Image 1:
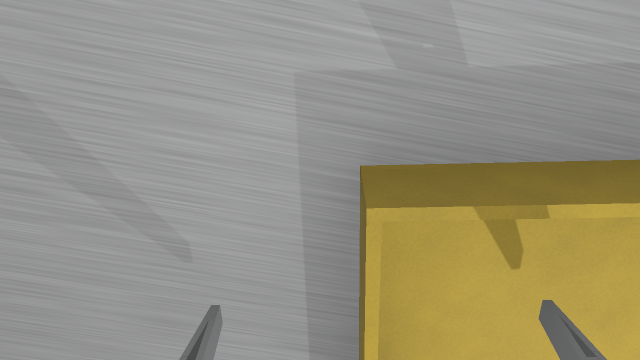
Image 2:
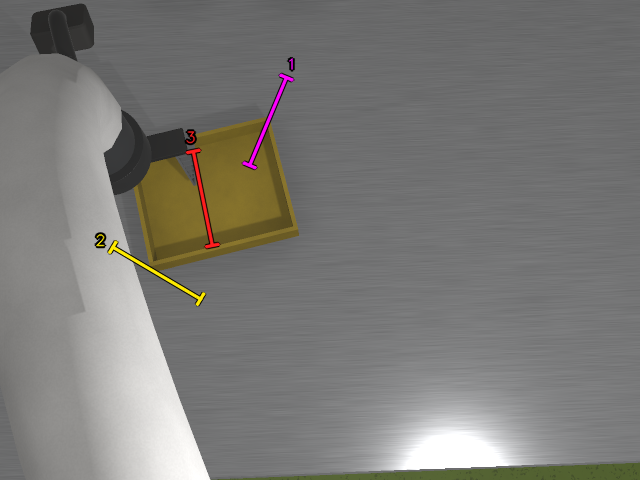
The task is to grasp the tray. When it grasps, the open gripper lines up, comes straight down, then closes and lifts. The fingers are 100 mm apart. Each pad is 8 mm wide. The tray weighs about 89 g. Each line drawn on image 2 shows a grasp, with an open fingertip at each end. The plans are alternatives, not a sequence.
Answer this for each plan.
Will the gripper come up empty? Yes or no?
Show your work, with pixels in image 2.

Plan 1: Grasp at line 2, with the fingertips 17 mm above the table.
Open fingertips: (112, 247) and (200, 299)
Way in: clear.
The fingers overlap it by 8 mm from their tips.
They only catch its edge, so the first finger pushes it aside.
Answer: Yes

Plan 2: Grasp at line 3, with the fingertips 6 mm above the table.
Open fingertips: (193, 151) and (212, 245)
Way in: a finger hits the tray at (184, 140).
Answer: Yes
